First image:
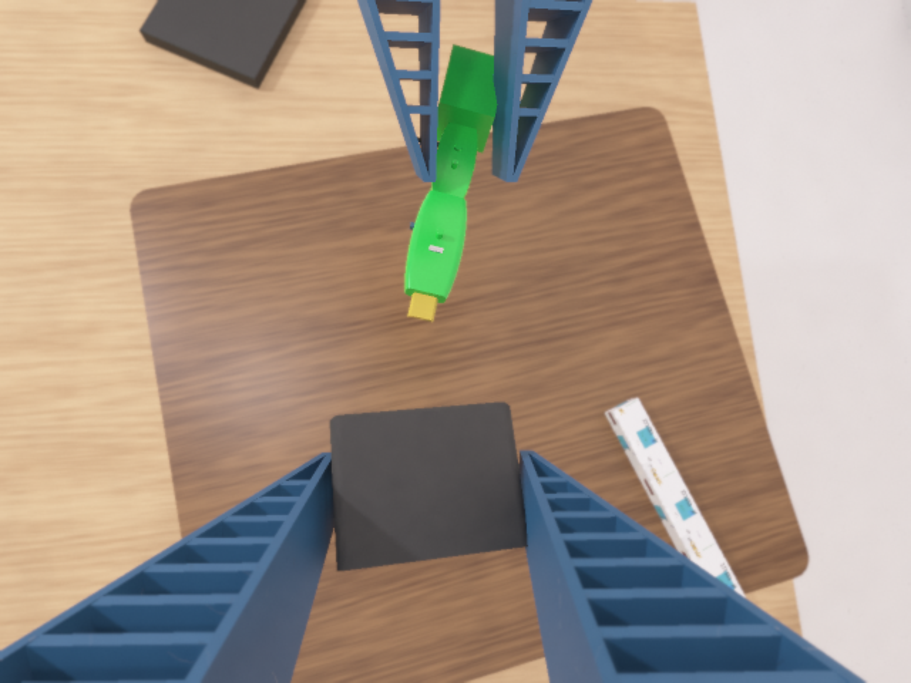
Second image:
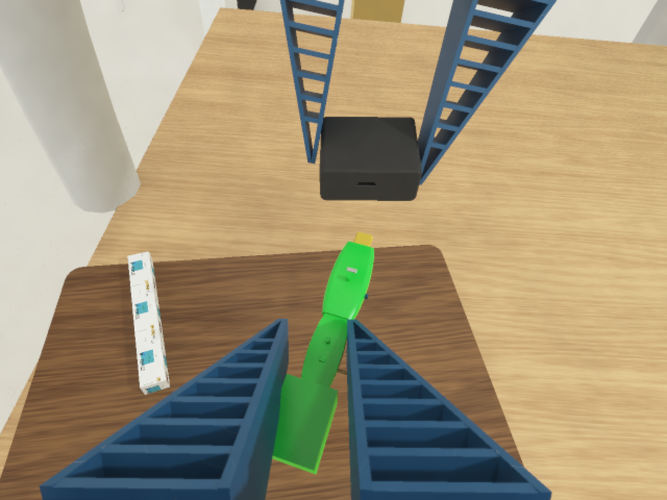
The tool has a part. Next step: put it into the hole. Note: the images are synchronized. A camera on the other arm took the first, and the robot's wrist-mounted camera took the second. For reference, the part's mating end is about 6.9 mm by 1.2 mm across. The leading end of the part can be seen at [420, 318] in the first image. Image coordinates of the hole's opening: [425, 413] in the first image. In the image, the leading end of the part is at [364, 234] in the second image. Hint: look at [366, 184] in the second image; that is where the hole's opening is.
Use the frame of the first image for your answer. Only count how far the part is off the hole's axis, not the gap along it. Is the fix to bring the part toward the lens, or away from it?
Toward the lens, 1 mm.
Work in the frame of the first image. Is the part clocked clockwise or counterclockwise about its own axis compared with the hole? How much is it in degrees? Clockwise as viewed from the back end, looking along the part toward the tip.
0°
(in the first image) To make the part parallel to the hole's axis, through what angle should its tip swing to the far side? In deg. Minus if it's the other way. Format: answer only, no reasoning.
3
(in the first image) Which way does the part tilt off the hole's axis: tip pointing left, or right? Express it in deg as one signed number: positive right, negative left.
-17
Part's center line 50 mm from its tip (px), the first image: [454, 162]
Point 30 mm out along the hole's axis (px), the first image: [414, 299]
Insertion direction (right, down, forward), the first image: [0.11, 0.95, -0.29]
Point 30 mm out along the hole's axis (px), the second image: [369, 243]
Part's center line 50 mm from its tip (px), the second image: [325, 352]
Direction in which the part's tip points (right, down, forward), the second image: [0.30, -0.81, 0.50]
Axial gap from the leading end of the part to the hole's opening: 0.025 m
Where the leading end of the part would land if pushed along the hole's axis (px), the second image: [363, 185]
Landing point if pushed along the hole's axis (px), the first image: [430, 413]
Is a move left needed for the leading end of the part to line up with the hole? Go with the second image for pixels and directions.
No
